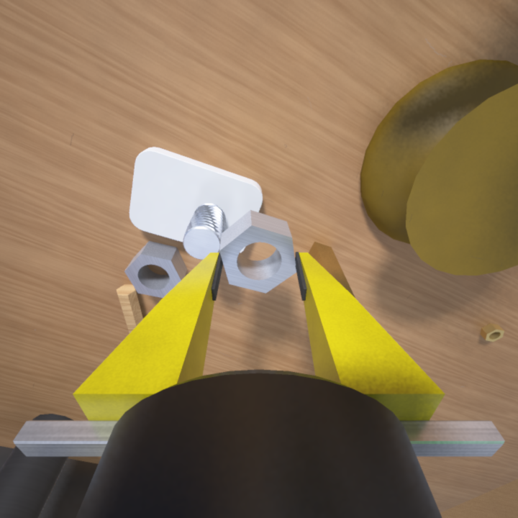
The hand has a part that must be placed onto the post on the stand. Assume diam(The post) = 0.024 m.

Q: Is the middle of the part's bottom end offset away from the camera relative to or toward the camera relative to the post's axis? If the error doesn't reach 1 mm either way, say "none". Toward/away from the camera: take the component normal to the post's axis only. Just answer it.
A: Toward
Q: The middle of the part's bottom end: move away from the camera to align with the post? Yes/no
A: Yes
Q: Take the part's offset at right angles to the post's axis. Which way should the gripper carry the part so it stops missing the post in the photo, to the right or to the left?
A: It should carry it to the left.
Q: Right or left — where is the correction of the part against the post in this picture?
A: Left
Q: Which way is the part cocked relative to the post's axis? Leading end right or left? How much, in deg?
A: 2° left
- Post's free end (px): (201, 244)
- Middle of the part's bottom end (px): (257, 243)
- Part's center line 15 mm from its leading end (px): (258, 256)
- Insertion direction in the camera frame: [-0.02, -0.54, 0.84]
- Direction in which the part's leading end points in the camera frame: [-0.05, -0.53, 0.85]
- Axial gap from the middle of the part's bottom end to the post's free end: 2.2 mm
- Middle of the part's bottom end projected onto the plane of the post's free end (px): (257, 241)
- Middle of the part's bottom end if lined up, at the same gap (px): (201, 246)
